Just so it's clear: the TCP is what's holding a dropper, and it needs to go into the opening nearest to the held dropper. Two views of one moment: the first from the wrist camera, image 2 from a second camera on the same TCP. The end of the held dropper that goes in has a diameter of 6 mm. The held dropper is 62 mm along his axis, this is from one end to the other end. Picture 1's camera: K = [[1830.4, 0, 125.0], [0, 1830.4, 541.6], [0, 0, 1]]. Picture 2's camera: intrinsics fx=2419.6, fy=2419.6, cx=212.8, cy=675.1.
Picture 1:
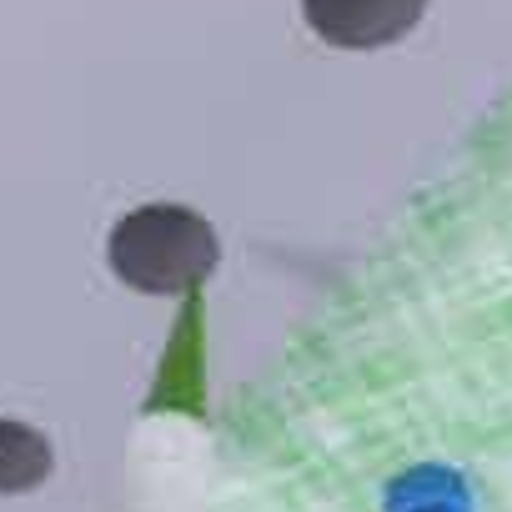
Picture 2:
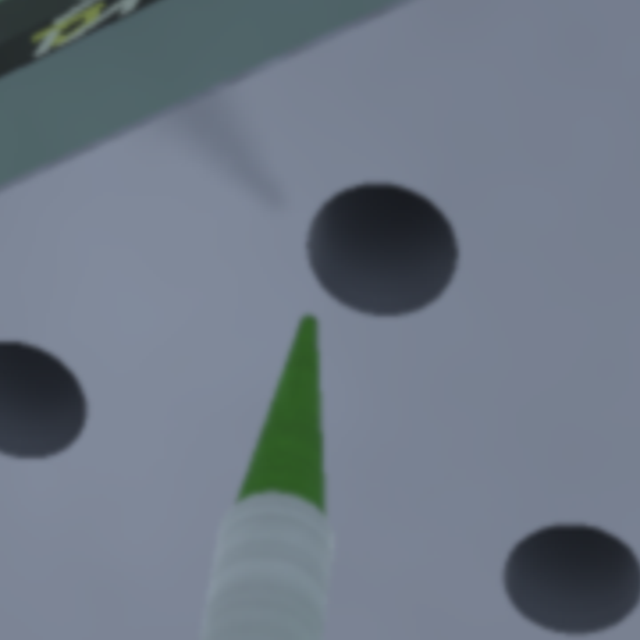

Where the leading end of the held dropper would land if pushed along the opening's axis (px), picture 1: [195, 227]
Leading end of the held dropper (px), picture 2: [309, 321]
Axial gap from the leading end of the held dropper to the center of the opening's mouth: 8.3 mm
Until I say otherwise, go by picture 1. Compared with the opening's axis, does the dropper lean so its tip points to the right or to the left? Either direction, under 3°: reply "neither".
Right
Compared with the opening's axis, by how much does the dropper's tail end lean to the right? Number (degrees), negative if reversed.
-5
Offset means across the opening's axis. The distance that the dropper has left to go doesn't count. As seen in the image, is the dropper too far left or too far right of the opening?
Too far right
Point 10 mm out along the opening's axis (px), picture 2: [362, 327]
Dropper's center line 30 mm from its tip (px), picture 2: [264, 620]
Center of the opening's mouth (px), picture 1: [163, 250]
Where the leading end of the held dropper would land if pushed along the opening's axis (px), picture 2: [327, 258]
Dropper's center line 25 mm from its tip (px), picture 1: [167, 465]
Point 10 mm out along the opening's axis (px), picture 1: [161, 316]
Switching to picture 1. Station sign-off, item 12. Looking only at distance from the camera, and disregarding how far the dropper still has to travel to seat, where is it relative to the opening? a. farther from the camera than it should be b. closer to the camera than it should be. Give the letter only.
b
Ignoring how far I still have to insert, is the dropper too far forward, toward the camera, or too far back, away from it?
It's too far forward.
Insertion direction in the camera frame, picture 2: [0.18, -0.64, 0.75]
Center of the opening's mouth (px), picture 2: [381, 251]
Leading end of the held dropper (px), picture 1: [195, 281]
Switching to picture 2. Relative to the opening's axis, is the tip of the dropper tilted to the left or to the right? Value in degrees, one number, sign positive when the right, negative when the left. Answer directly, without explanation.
-4
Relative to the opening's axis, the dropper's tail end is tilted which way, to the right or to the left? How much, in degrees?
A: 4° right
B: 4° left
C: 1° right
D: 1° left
A
